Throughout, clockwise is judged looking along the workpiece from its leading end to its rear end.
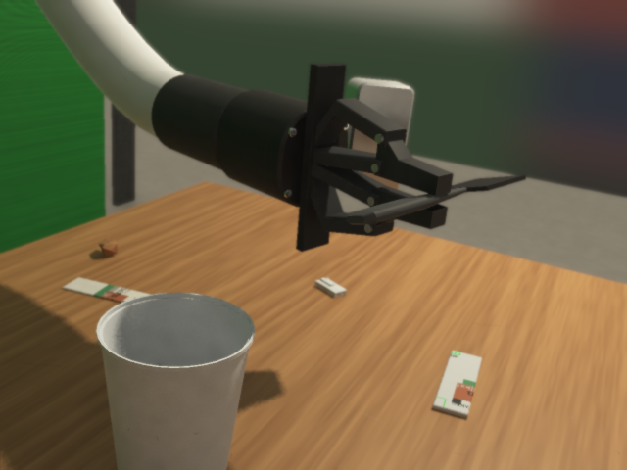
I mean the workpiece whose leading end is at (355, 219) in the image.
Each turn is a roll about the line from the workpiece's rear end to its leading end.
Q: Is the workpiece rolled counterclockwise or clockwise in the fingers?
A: Counterclockwise
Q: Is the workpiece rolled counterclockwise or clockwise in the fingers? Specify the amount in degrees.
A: 18.8 deg counterclockwise
